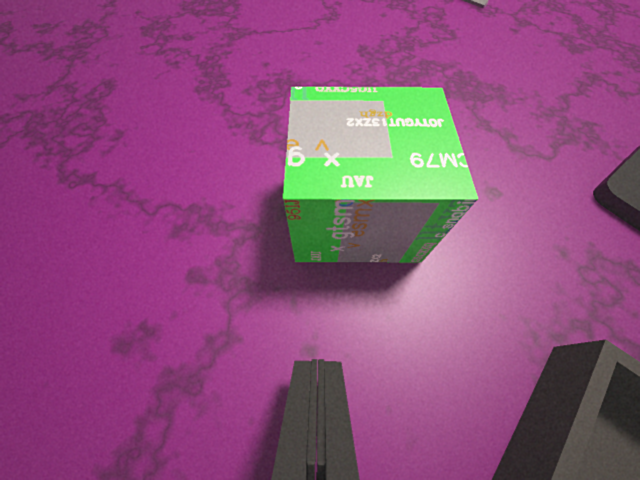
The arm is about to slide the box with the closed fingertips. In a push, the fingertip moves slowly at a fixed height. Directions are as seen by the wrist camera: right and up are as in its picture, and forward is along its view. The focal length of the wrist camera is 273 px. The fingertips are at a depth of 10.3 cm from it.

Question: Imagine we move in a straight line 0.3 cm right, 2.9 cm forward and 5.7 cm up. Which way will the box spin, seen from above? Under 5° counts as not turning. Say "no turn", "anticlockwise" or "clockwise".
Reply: clockwise

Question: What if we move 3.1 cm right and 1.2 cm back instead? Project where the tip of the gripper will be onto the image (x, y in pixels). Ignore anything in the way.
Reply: [409, 392]

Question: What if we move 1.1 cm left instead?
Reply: [288, 375]

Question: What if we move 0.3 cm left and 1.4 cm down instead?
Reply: [309, 412]

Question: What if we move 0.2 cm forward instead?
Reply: [317, 372]
